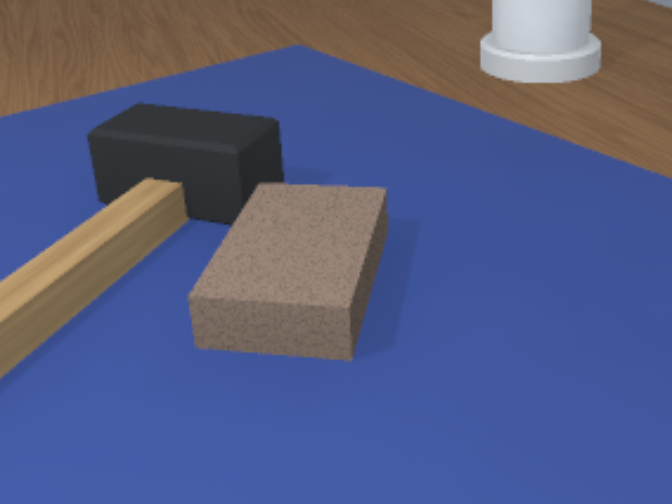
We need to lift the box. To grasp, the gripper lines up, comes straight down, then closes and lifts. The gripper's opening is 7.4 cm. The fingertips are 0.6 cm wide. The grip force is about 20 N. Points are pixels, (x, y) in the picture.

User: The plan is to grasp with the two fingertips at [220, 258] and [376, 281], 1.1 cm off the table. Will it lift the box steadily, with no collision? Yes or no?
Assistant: Yes
